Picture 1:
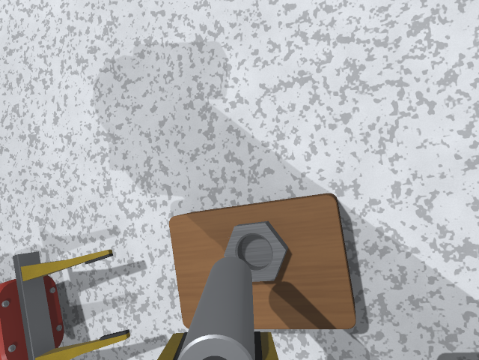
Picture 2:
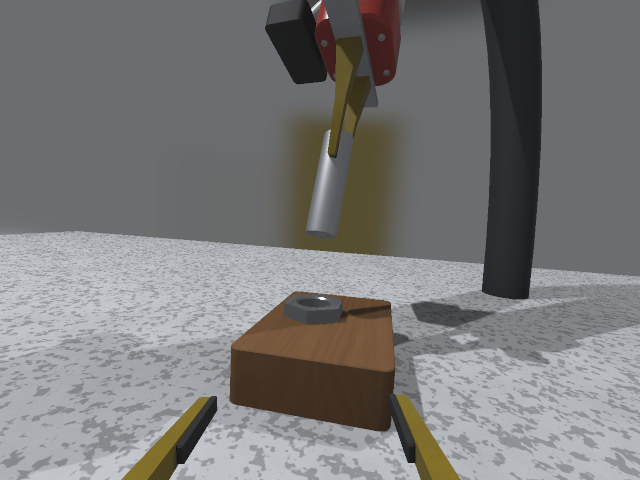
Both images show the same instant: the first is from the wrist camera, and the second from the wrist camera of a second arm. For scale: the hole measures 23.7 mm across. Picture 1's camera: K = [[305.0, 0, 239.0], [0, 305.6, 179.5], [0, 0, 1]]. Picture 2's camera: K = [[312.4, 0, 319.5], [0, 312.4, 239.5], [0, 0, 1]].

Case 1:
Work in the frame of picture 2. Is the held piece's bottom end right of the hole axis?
Yes
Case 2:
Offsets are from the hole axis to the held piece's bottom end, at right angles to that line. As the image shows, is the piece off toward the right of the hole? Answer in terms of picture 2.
Yes
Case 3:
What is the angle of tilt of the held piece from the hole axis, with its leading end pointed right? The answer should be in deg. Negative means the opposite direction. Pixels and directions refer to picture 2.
-7.4
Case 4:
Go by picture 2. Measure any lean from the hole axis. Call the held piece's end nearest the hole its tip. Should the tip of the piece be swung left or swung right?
It should be swung right.
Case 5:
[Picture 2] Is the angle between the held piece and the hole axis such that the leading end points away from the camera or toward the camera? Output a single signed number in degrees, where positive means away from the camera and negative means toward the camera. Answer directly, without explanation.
-15.8
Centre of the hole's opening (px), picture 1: (253, 253)
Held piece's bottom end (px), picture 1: (230, 277)
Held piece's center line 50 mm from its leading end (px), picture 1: (222, 327)
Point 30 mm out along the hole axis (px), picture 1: (238, 265)
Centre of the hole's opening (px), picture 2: (314, 301)
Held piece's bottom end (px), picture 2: (320, 234)
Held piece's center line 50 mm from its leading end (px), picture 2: (333, 167)
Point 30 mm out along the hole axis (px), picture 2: (316, 259)
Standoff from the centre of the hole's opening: 47.3 mm
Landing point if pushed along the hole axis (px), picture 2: (317, 301)
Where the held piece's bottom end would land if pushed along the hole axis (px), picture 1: (256, 255)
